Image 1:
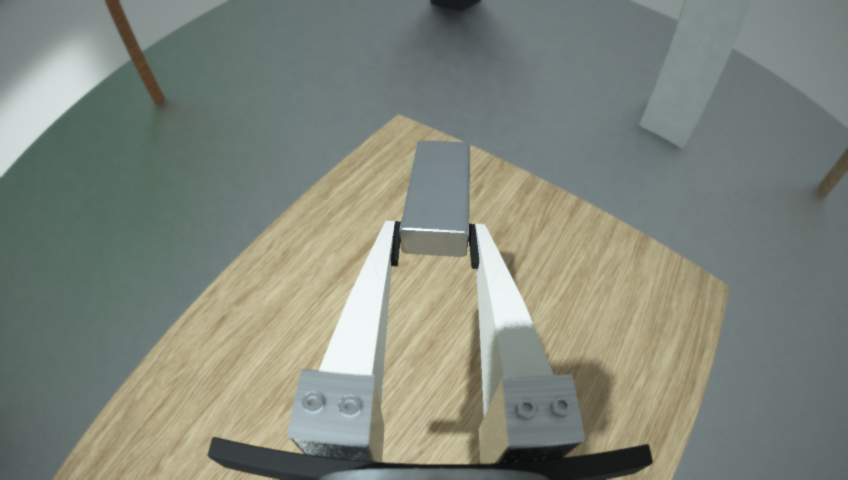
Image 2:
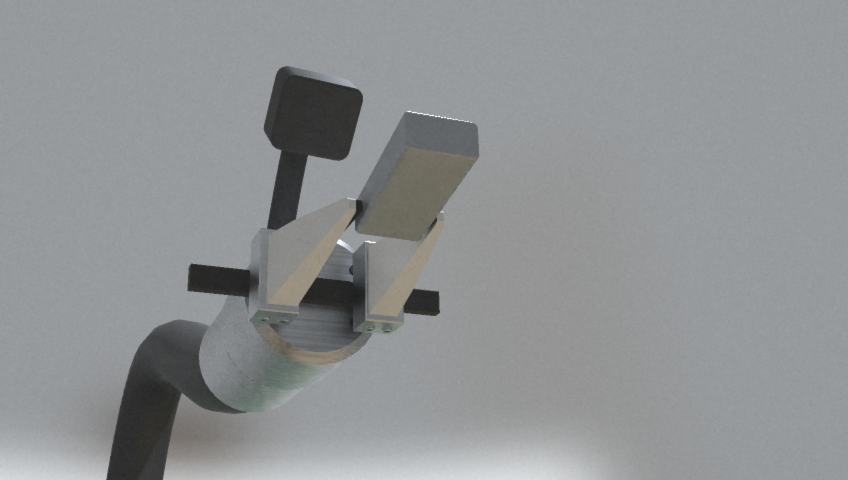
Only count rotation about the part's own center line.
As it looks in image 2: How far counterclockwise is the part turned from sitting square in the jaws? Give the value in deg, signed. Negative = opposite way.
-2.5
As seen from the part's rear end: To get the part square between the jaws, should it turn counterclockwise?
no
